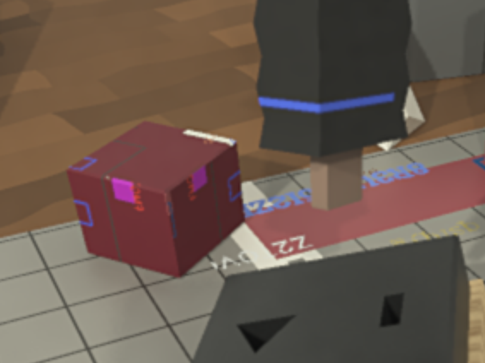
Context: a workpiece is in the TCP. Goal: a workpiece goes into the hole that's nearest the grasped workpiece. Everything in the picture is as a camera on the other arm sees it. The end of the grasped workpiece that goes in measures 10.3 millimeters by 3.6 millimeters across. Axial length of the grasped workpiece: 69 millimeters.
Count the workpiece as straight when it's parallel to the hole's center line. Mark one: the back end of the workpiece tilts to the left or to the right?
right

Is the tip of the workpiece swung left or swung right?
It's swung left.

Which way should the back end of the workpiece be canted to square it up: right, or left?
It should be canted left.

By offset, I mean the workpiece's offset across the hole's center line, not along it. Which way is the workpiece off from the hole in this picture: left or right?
left

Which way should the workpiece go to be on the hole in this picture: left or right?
right

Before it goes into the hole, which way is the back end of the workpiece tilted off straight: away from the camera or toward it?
The back end is tilted 11° away from the camera.

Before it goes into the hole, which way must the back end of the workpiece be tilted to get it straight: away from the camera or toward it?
The back end must be tilted 11° toward the camera.
